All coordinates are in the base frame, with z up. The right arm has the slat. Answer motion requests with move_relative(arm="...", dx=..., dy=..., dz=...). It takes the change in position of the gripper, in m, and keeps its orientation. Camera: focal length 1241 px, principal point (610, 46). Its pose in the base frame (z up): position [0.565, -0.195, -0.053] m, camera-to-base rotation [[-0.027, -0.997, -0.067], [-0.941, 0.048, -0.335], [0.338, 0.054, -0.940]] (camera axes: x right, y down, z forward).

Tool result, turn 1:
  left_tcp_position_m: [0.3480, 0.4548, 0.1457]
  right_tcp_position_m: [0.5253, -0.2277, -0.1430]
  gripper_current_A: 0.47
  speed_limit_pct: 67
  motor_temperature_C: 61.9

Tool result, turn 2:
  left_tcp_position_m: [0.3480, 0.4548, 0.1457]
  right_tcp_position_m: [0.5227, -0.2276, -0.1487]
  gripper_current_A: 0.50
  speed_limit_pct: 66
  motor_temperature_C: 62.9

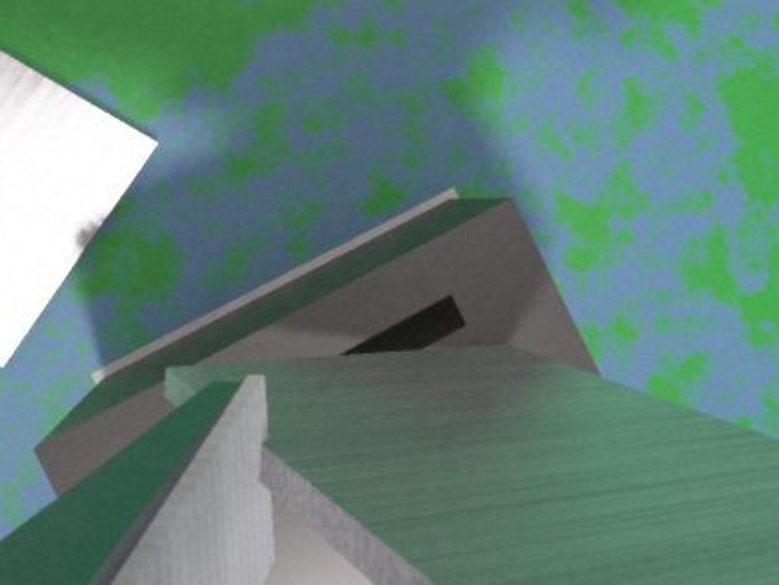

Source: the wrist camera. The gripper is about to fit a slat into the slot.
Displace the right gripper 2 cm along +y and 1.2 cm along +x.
move_relative(arm="right", dx=0.0120, dy=0.0200, dz=0.0000)
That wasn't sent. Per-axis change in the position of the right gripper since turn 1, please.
[-0.0026, 0.0001, -0.0057]
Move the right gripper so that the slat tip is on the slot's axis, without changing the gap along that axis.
move_relative(arm="right", dx=-0.0036, dy=0.0051, dz=0.0003)
